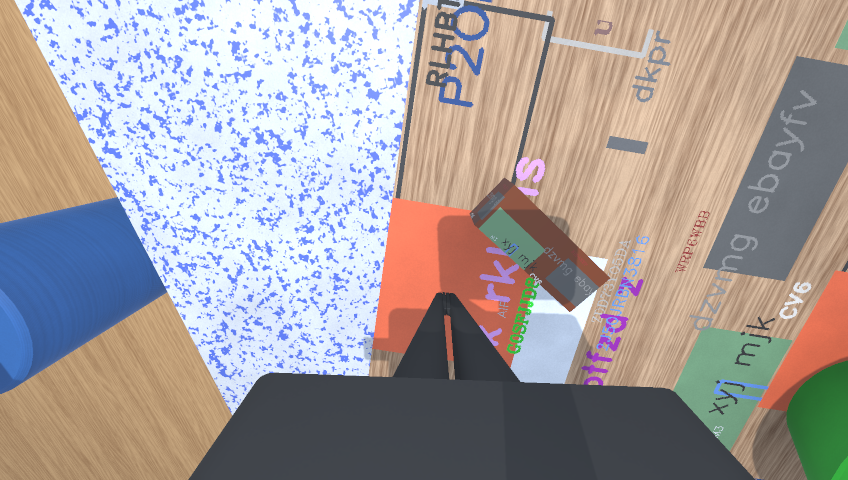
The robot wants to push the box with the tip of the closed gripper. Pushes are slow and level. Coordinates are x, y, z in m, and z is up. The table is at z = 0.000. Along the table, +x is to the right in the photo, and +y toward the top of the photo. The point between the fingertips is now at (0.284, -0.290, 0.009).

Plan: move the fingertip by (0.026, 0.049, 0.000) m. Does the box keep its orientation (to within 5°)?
No

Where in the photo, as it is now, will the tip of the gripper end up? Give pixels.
(501, 202)

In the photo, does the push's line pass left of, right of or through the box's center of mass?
Left of it

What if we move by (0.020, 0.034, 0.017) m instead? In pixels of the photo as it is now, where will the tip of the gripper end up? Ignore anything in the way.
(493, 244)
